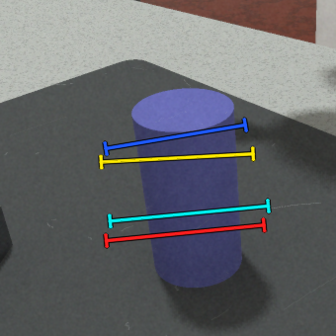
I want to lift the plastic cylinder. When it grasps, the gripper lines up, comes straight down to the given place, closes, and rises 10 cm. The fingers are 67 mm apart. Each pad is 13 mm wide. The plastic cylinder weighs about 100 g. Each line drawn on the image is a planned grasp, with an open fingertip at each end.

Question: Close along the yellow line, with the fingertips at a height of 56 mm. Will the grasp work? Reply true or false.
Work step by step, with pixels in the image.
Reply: Open fingertips: (101, 162) and (253, 153)
Way in: clear.
The fingers overlap it by 24 mm from their tips.
Width at the pads: 42 mm
Once gripped, the pads press on it head-on.
Weight: about 100 g
Center of mass: (191, 190), 1 mm horizontally from the middle of where it's gripped
The pads can hold that.
Answer: true
